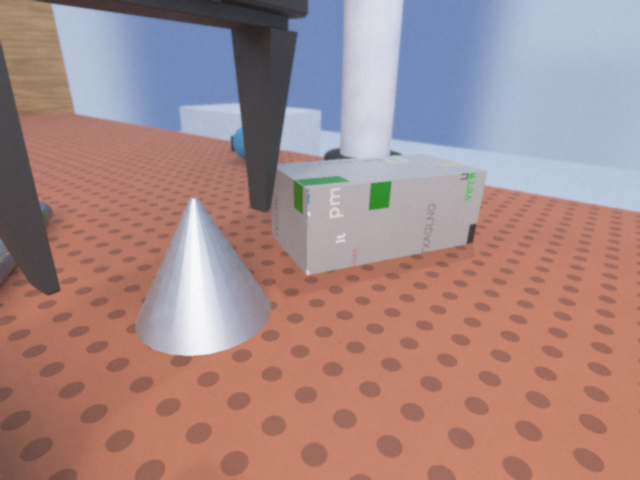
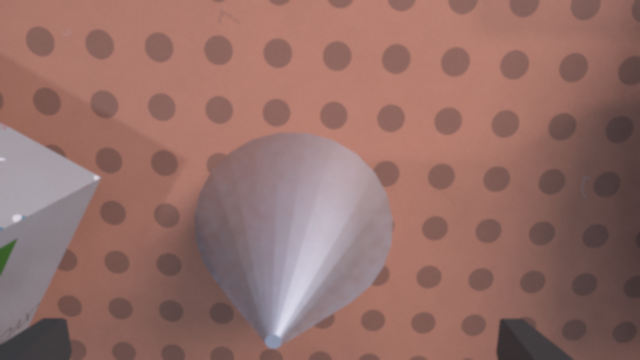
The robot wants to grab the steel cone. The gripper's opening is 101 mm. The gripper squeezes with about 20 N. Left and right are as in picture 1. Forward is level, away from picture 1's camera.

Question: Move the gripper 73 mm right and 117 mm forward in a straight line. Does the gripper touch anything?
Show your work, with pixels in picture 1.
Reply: Path of the gripper's tip: (179, 240) to (335, 178)
Height above the table: 31 mm to 31 mm
After 12 mm, a finger hits the box at (287, 175).
Answer: Yes.
